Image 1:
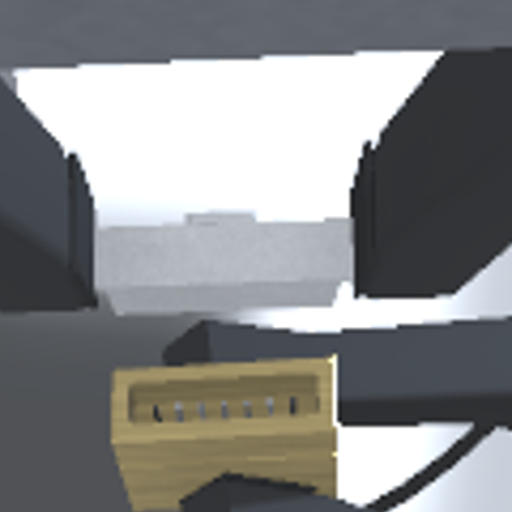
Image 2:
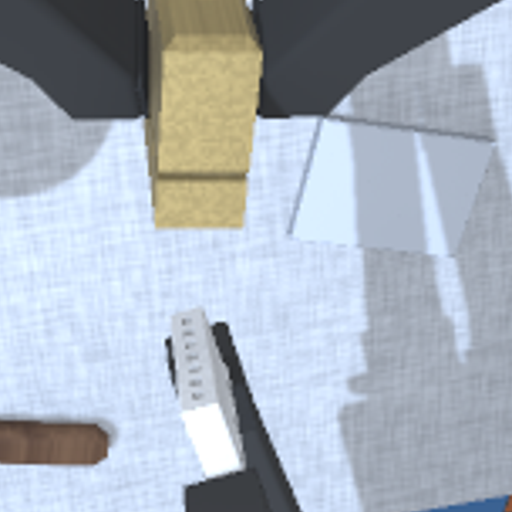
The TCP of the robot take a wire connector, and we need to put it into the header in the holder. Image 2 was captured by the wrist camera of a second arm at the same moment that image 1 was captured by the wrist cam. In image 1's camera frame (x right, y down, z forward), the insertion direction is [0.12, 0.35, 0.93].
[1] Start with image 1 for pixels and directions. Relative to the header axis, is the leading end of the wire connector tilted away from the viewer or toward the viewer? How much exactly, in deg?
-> away, 20°

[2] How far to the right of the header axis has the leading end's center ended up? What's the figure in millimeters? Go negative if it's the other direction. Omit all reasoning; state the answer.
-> +1.8

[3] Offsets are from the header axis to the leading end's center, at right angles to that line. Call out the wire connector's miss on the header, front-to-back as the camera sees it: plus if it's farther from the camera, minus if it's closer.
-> -2.5 mm

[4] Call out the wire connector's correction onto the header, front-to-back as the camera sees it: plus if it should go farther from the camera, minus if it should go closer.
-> +2.5 mm
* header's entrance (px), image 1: (223, 398)
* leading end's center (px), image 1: (223, 286)
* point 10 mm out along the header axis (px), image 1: (217, 359)
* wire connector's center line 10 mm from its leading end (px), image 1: (223, 264)
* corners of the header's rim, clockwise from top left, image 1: (128, 383), (317, 371), (319, 414), (128, 424)
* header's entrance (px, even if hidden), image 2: (188, 168)
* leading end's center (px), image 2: (192, 356)
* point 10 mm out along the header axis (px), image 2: (183, 233)
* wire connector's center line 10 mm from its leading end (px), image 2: (211, 406)
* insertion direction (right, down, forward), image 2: [0.05, -0.77, -0.63]
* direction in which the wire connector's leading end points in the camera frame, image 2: [-0.29, -0.76, -0.59]
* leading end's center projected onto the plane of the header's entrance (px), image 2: (207, 176)
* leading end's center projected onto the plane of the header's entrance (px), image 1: (239, 413)

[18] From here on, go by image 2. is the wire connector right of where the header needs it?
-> yes
